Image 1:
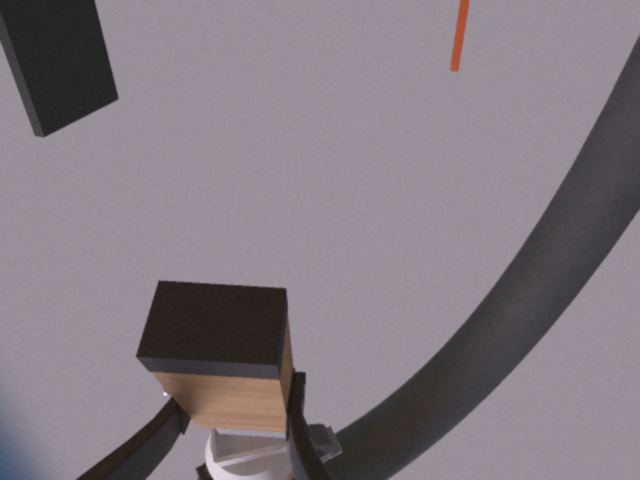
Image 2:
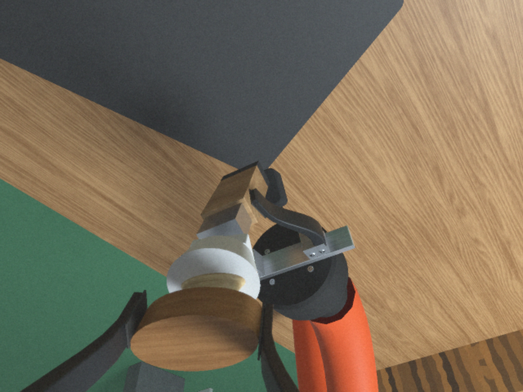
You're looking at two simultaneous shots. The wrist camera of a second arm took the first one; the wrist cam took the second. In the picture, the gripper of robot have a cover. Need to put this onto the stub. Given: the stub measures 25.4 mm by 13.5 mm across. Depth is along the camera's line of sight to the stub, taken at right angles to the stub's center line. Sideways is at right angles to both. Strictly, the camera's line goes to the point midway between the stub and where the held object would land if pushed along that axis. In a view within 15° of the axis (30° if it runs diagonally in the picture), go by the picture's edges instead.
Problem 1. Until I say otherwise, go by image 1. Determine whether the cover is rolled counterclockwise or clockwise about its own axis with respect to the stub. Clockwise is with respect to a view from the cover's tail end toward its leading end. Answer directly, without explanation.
clockwise

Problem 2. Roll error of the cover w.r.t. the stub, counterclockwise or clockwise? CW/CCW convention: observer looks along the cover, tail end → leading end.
clockwise

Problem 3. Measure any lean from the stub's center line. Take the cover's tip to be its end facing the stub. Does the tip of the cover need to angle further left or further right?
Further left

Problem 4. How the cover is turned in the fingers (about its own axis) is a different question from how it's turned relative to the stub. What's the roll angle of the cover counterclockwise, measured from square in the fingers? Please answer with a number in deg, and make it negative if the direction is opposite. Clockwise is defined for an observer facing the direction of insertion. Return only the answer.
14

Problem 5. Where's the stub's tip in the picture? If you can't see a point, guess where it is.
(255, 417)

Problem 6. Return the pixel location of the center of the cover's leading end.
(248, 431)

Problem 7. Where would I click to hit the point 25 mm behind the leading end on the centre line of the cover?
(253, 444)

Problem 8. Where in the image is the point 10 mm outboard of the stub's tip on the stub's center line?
(257, 423)

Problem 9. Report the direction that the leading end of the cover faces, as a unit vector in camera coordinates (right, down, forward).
[0.05, -0.58, -0.81]

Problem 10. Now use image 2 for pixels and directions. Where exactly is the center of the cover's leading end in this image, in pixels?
(223, 251)

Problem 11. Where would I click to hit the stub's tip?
(221, 236)

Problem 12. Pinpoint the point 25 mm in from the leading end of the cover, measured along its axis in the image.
(214, 280)

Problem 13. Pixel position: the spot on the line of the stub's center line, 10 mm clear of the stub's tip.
(217, 245)

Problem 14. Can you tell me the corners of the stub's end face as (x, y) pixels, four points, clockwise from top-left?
(196, 234), (235, 218), (246, 238), (207, 253)

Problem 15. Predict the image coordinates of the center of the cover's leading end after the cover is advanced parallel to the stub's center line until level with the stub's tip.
(229, 237)

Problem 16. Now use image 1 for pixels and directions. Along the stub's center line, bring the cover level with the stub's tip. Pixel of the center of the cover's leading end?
(244, 423)
